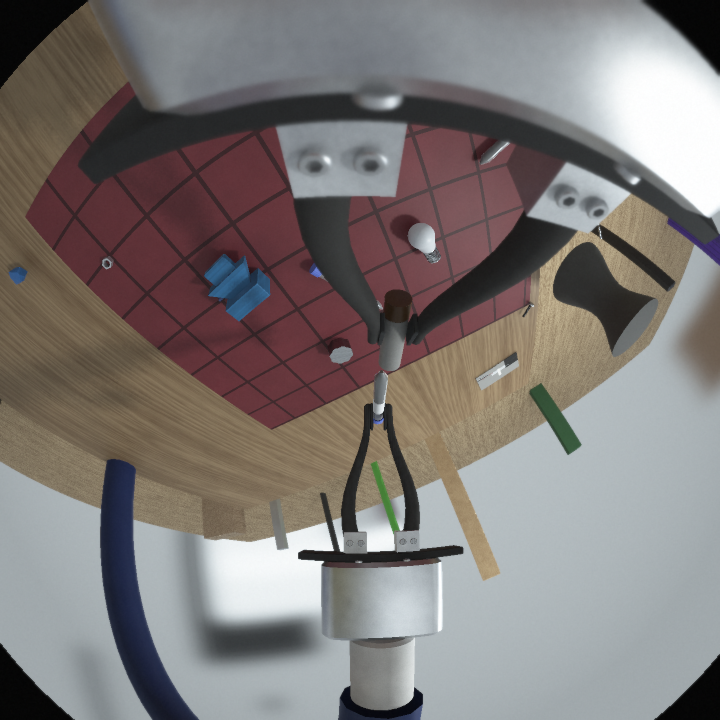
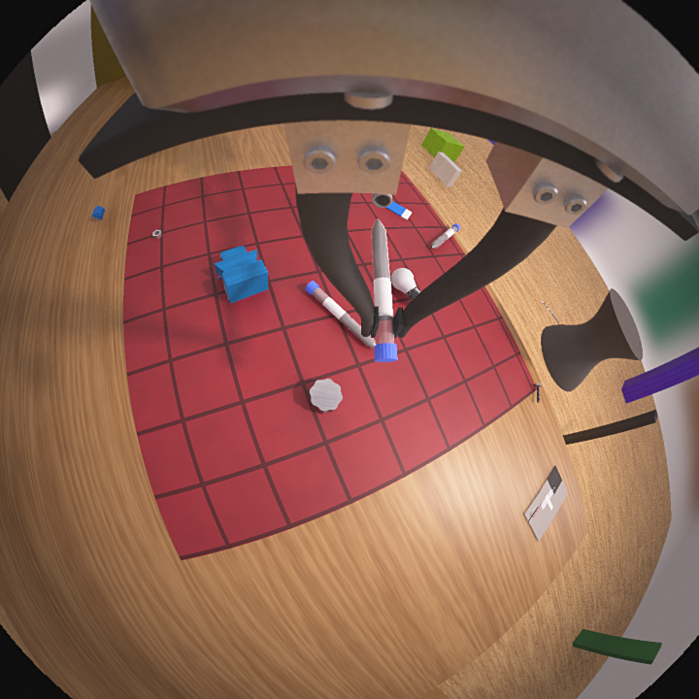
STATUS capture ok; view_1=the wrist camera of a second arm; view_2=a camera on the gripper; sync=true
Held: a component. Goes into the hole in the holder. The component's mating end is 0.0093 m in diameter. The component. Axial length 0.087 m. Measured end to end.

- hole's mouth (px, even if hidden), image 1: [389, 362]
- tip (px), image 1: [381, 371]
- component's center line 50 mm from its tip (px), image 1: [378, 402]
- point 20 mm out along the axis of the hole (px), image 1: [386, 381]
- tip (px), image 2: [377, 220]
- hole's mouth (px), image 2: [382, 200]
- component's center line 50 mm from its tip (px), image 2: [382, 292]
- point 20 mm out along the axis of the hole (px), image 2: [384, 222]
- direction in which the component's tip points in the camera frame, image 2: [-0.02, -0.98, 0.19]
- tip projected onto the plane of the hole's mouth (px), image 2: [376, 204]
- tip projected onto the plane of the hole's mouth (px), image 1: [383, 357]
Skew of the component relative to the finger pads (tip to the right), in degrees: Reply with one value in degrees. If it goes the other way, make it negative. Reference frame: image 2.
-1.7
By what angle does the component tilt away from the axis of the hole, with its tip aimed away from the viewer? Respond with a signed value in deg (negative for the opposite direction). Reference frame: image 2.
-5.9
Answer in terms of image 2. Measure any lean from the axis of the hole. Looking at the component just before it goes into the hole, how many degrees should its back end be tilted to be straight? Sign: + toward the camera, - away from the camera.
+5.9°
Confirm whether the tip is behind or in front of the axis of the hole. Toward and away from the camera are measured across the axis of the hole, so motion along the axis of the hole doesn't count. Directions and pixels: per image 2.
behind
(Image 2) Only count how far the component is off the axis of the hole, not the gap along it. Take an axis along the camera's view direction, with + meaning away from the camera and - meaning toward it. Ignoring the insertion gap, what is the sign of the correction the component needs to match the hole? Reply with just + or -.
-
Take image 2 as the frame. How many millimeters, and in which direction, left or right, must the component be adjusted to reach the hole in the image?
3.9 mm, right
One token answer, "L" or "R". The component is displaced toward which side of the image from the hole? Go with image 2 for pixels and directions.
L
